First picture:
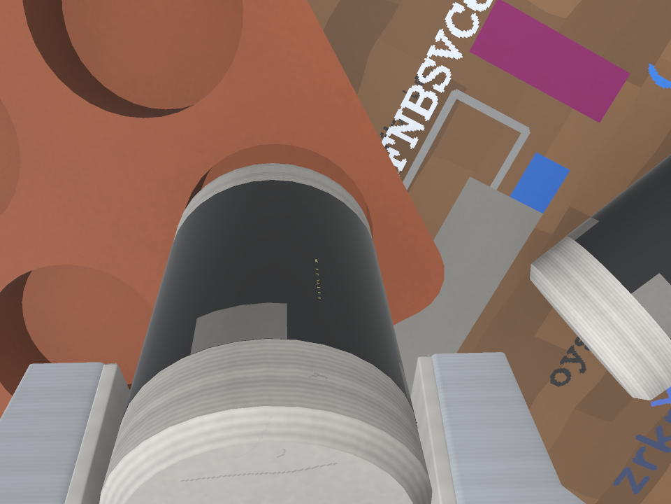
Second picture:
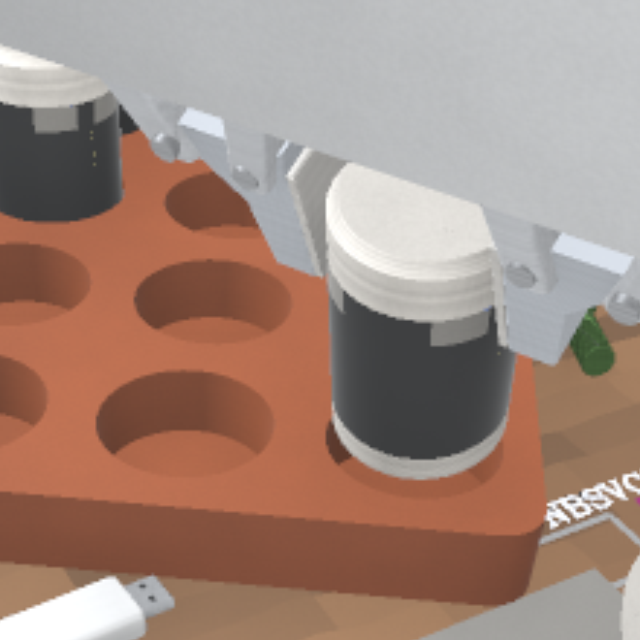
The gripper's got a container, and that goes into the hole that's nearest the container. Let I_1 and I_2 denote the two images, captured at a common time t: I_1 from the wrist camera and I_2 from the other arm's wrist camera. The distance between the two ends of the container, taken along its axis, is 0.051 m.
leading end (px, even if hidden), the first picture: [275, 246]
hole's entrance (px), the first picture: [278, 239]
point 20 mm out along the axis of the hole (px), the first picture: [269, 282]
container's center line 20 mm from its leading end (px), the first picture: [274, 324]
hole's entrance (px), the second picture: [414, 441]
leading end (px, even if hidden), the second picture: [419, 417]
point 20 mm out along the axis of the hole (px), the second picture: [427, 350]
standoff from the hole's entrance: 5.2 mm
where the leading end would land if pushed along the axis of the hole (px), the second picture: [415, 439]
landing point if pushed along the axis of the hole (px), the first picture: [277, 236]
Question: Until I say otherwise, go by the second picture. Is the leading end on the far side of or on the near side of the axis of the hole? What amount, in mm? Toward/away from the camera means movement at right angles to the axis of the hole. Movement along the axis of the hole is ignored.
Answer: 0.5 mm to the far side
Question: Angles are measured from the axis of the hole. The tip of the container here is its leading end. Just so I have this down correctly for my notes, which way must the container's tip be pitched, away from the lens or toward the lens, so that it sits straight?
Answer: Toward
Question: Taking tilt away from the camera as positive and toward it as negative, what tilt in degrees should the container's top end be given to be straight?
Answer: +14°
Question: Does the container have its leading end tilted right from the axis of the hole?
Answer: yes
